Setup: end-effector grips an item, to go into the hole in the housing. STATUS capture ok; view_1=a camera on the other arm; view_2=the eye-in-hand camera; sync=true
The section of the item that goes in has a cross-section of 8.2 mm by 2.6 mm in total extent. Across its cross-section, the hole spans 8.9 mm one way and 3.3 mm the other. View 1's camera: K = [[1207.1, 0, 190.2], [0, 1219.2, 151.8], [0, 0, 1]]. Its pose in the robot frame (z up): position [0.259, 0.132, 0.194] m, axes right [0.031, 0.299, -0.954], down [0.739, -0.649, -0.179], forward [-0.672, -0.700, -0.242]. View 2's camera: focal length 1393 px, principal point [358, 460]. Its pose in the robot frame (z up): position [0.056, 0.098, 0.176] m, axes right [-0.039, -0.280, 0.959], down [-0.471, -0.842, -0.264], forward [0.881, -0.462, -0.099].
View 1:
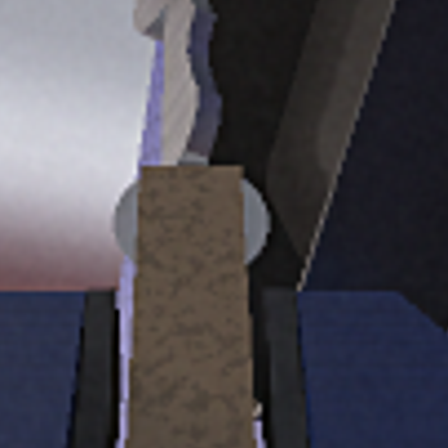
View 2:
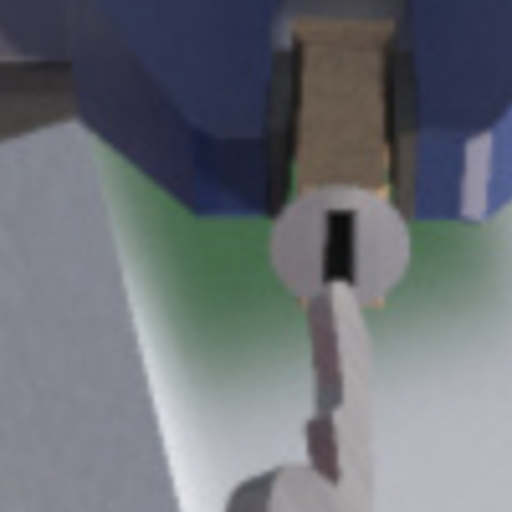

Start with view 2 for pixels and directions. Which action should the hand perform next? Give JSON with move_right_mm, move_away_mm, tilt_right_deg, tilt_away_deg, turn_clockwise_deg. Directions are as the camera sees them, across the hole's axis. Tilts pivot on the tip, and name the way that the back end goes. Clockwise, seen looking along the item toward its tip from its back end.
{"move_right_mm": 0.0, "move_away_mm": 0.0, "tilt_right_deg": 0, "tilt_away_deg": 0, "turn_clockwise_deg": 28}
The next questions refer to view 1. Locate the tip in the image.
[190, 163]
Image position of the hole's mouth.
[190, 225]
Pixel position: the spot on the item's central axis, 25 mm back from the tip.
[190, 28]
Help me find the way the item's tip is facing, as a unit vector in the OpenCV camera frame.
[0.00, 0.60, -0.80]
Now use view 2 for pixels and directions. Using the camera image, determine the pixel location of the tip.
[339, 297]
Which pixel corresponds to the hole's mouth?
[340, 249]
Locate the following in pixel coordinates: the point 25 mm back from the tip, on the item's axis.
[337, 460]
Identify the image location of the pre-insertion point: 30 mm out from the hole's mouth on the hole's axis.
[337, 429]
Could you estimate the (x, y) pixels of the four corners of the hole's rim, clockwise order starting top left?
[324, 209], [357, 210], [355, 287], [323, 286]
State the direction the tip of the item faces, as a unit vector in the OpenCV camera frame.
[0.00, -0.62, 0.78]
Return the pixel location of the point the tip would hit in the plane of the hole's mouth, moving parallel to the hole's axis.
[340, 249]
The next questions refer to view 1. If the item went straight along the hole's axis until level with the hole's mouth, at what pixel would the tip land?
[190, 225]
